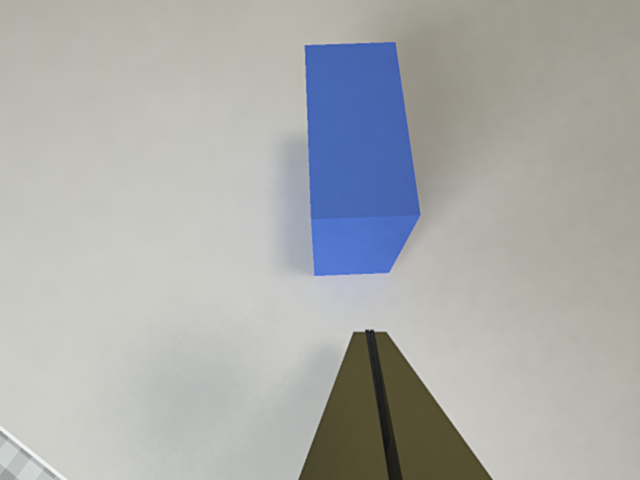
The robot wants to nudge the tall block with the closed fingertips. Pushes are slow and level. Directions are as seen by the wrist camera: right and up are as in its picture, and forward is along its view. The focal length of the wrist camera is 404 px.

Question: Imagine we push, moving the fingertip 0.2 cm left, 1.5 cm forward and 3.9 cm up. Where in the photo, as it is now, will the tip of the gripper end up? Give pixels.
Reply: (357, 224)

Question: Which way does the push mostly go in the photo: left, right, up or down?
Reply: up

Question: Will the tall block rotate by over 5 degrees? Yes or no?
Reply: No

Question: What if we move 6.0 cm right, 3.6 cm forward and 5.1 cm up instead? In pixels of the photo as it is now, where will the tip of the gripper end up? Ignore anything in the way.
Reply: (503, 197)

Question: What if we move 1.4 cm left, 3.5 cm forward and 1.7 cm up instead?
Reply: (323, 281)

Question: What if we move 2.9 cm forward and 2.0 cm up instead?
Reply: (359, 273)

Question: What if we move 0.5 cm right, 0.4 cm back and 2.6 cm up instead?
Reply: (385, 264)

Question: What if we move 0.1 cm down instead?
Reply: (367, 349)
